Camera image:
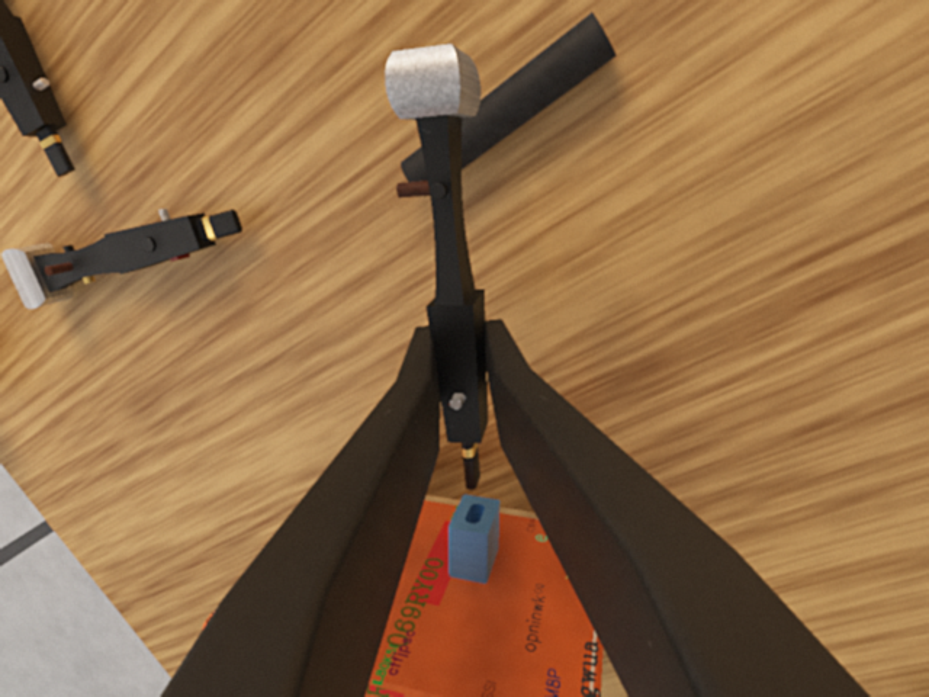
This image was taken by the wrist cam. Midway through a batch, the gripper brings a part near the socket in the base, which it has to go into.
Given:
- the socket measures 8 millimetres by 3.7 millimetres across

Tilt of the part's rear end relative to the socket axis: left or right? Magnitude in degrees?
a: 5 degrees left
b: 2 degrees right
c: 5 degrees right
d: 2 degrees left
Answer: a

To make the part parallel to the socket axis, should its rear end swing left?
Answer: no

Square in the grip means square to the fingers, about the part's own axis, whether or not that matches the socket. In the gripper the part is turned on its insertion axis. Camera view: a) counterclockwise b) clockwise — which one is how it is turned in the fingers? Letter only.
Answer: b

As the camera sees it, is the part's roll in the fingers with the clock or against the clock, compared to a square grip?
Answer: with the clock

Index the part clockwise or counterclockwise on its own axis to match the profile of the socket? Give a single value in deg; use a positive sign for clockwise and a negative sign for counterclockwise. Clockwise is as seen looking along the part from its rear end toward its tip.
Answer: +4

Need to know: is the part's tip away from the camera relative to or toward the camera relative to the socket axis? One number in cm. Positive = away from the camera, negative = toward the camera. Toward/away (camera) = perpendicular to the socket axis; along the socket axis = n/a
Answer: -0.2

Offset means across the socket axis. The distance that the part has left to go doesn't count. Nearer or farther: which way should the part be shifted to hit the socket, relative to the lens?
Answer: Farther

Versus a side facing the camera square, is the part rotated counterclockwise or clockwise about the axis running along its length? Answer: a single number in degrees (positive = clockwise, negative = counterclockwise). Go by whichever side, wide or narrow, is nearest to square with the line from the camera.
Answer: +14

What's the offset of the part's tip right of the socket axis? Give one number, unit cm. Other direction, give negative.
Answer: -0.1
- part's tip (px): (473, 481)
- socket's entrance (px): (475, 513)
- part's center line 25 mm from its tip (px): (464, 383)
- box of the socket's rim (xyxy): [465, 503, 484, 523]
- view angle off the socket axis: 54 degrees
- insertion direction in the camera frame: [0.00, 0.94, 0.33]
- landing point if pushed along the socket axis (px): (472, 517)
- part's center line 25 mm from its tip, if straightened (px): (473, 382)
